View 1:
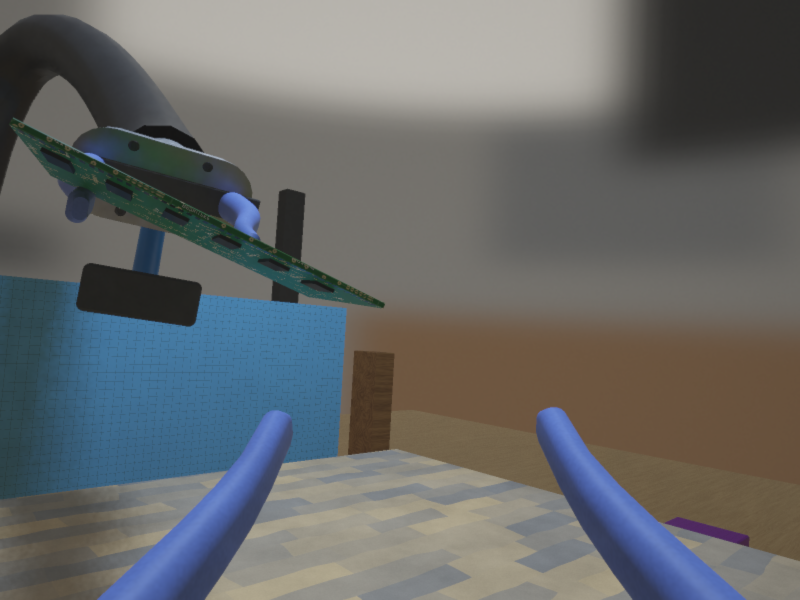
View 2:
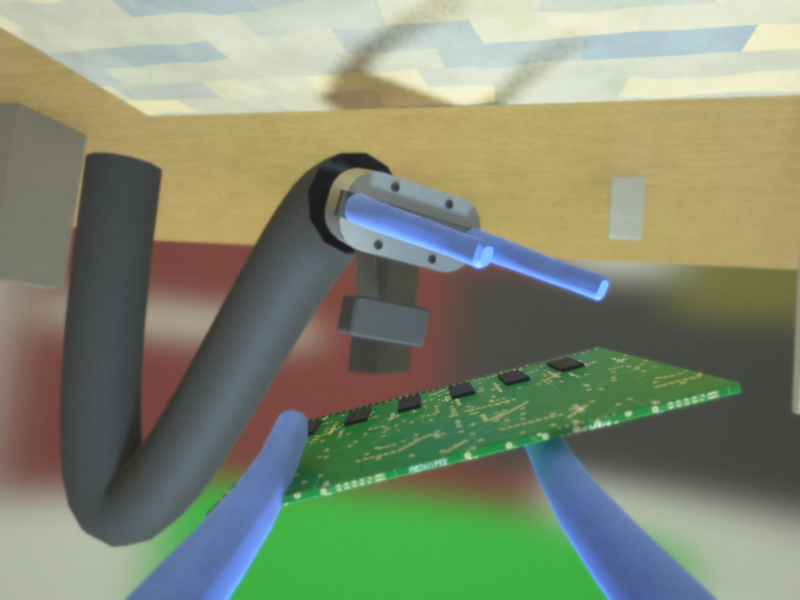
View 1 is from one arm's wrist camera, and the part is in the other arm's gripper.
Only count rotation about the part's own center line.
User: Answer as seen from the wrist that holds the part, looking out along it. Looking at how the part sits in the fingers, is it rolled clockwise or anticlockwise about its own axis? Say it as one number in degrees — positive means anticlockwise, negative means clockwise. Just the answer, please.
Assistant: 13

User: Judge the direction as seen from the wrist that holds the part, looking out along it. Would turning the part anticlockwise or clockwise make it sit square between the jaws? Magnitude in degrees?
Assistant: 13 deg clockwise

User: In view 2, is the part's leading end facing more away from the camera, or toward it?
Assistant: Away

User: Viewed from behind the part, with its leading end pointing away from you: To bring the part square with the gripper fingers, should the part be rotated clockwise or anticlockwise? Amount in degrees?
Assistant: 13 deg clockwise
